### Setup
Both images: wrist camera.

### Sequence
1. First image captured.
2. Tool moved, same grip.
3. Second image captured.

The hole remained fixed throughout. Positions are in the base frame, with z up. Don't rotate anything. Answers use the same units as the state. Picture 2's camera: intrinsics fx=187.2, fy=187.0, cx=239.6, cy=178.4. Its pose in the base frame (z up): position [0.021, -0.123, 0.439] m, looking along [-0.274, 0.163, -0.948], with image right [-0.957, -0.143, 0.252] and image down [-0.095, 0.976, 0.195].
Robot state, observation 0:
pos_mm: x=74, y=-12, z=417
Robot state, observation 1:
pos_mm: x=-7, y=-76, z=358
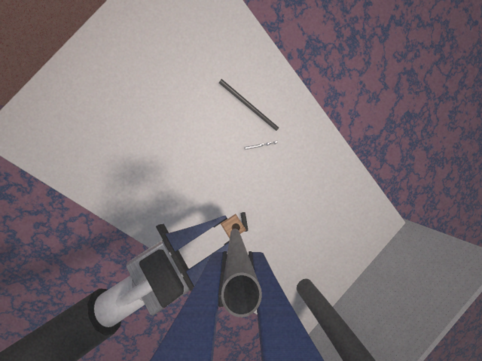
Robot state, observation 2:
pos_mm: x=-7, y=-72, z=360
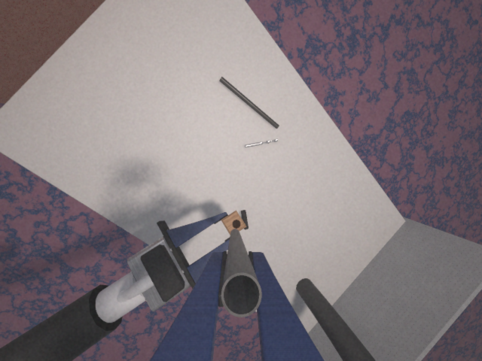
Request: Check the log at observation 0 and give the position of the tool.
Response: x=74, y=-12, z=417

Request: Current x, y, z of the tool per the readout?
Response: x=-7, y=-72, z=360
